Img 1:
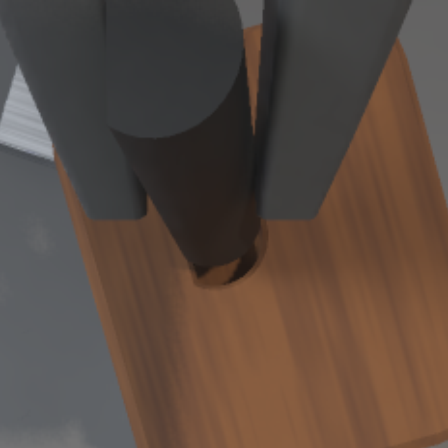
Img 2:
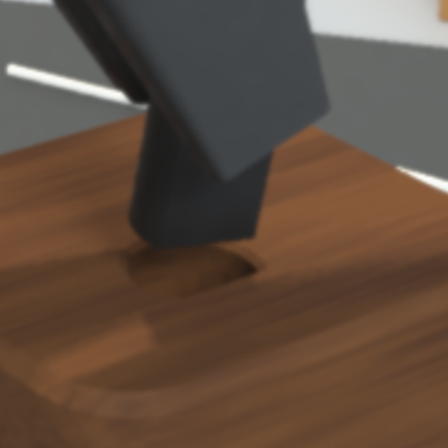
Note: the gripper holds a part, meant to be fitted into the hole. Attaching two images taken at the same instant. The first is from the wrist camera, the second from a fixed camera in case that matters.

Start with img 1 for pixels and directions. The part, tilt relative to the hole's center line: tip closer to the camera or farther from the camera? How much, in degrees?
farther, 2°
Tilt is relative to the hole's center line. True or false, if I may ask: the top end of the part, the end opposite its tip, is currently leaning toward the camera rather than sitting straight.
True
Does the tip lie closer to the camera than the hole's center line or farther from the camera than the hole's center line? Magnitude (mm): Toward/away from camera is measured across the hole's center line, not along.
farther, 0.7 mm
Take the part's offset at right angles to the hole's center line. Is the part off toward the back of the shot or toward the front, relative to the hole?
Toward the back
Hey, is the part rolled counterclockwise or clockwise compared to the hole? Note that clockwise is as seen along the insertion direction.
clockwise
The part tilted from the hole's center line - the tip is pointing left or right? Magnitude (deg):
right, 7°
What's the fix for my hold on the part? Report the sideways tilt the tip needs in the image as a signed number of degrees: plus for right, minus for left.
-7°
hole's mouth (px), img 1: (215, 236)
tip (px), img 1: (212, 217)
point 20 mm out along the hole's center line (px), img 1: (219, 162)
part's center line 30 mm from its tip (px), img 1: (165, 76)
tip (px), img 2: (191, 224)
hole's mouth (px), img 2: (193, 265)
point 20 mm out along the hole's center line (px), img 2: (213, 49)
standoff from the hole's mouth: 4.2 mm
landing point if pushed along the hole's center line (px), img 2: (187, 268)
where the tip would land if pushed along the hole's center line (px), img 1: (212, 230)
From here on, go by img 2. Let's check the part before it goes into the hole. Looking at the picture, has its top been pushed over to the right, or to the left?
Right
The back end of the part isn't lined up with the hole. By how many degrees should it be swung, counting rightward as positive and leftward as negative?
-5°
